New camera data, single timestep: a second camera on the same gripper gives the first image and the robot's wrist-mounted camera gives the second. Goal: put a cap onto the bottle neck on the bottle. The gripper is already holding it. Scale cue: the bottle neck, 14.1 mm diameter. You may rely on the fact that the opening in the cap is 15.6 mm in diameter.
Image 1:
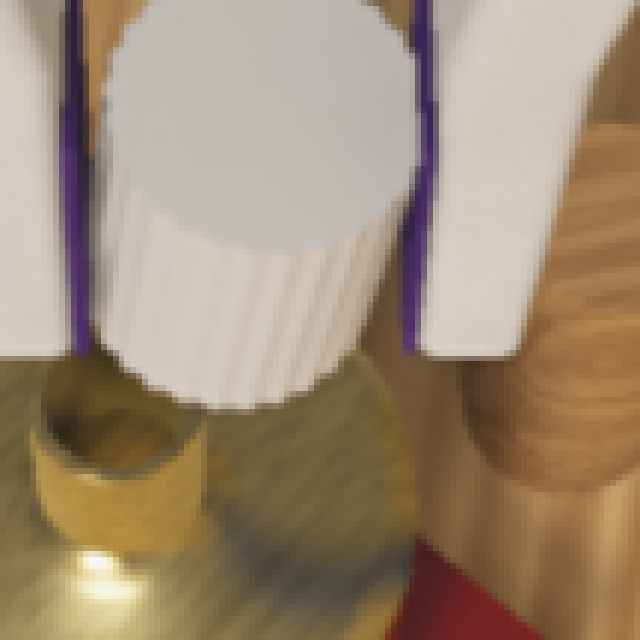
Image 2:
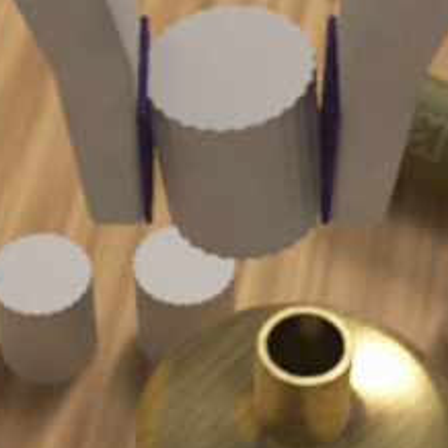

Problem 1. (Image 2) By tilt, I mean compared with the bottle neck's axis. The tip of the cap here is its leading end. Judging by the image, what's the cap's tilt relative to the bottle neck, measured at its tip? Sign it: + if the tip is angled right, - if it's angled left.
6°

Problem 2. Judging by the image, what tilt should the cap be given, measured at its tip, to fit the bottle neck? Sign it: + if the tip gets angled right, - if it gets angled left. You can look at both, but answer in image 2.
-6°

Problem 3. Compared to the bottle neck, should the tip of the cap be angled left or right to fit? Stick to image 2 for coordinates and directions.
Left.

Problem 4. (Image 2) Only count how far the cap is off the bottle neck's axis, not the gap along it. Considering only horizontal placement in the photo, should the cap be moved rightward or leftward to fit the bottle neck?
It should be moved rightward.

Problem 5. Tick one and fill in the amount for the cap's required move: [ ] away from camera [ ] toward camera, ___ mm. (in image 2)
Toward camera, 2 mm

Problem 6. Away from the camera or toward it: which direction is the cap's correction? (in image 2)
Toward the camera.
